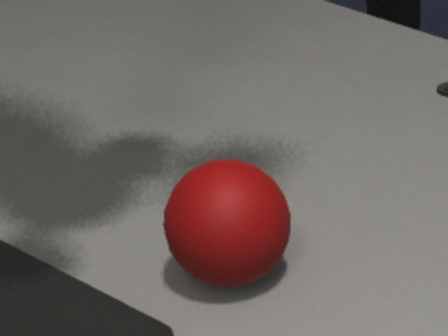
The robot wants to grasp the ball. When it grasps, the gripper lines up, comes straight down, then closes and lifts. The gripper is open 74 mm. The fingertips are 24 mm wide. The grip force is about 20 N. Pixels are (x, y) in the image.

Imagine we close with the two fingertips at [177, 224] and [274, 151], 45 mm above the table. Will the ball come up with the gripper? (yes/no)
no
